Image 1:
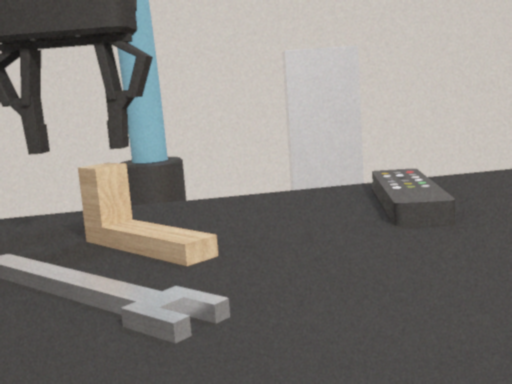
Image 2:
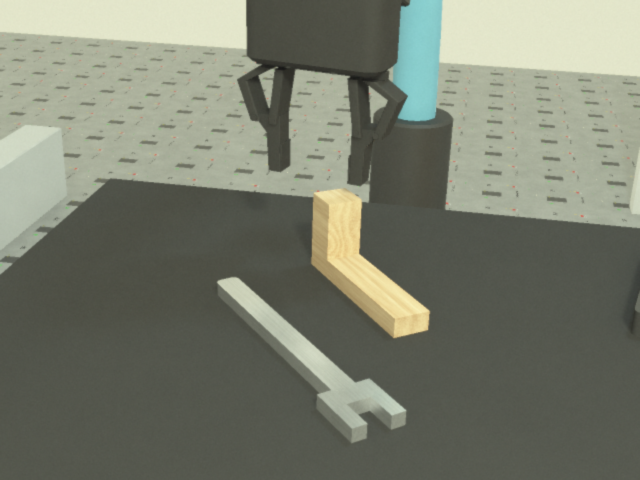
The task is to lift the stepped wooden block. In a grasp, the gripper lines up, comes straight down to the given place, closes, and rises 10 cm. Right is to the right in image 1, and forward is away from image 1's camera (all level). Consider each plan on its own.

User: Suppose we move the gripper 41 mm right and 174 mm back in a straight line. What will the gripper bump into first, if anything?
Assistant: Nothing

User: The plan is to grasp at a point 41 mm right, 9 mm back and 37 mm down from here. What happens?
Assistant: A finger hits the stepped wooden block on the way in.

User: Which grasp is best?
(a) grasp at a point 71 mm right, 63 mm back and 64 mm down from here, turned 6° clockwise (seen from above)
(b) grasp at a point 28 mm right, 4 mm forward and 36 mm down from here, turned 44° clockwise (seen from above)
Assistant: (b)
